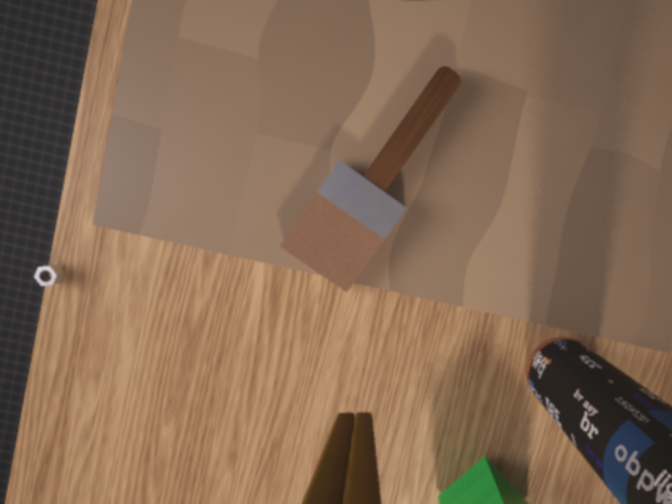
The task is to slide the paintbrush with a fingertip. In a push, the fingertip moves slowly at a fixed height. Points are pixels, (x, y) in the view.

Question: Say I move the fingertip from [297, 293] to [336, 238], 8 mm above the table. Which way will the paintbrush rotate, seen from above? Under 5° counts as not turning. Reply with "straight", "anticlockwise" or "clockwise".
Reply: straight
